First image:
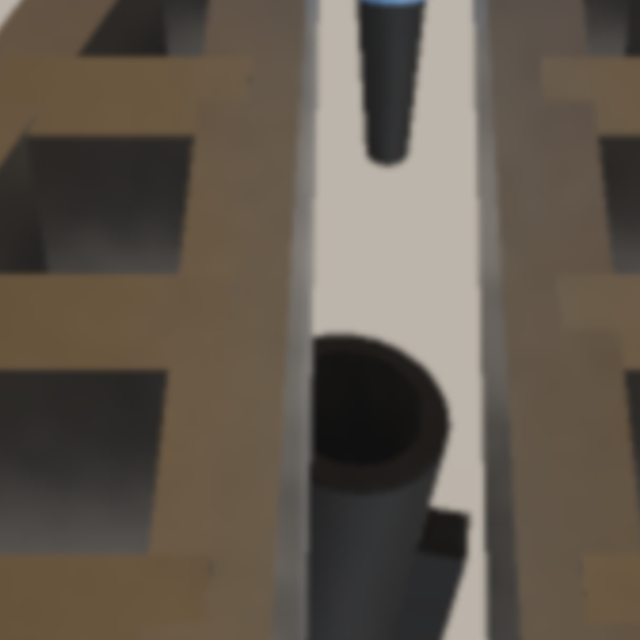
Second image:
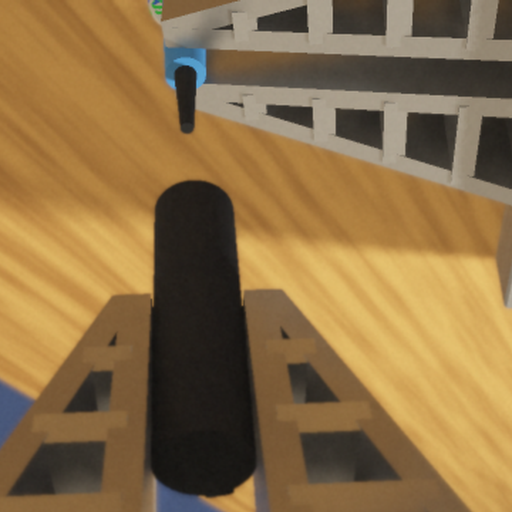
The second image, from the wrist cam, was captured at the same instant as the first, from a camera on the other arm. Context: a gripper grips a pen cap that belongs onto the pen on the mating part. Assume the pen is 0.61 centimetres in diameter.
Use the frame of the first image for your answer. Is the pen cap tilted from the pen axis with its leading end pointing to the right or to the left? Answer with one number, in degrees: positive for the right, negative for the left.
8

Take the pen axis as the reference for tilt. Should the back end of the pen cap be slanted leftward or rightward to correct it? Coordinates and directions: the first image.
It should be slanted rightward.

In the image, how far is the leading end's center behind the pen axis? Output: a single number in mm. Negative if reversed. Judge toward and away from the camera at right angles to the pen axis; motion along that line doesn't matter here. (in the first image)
-0.6
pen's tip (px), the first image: [387, 150]
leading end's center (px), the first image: [353, 407]
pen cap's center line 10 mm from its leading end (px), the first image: [320, 541]
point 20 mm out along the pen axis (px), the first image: [379, 451]
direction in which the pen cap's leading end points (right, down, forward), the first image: [0.17, -0.79, -0.60]
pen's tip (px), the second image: [187, 128]
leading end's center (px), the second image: [194, 211]
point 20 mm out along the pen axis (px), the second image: [191, 245]
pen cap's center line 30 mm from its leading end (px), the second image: [201, 410]
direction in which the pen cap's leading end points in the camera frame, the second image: [-0.04, -0.70, 0.71]
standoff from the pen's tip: 16.0 mm
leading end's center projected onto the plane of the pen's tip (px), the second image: [190, 120]
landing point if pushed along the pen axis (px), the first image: [357, 161]

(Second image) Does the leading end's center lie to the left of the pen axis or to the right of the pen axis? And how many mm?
right, 0.5 mm
